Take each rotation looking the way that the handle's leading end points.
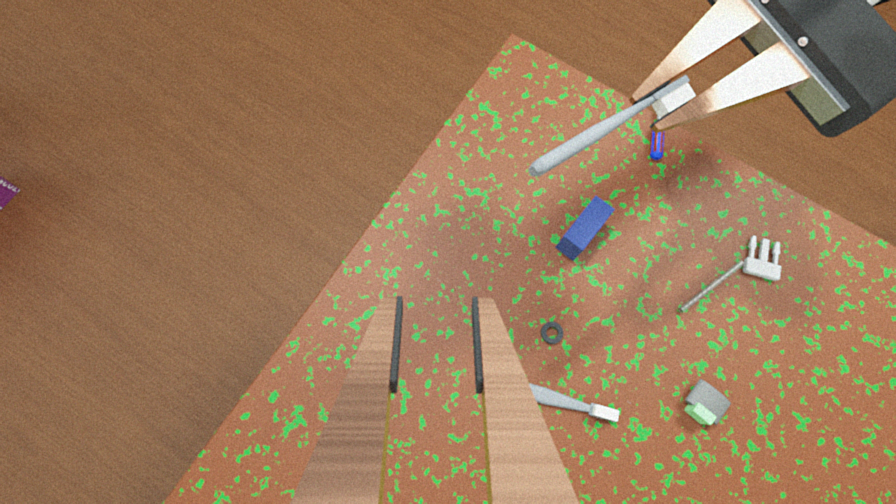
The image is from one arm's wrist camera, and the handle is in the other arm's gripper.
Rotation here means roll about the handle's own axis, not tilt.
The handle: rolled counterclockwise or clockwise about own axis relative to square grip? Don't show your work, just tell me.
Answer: counterclockwise

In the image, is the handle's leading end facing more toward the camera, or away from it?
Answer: toward
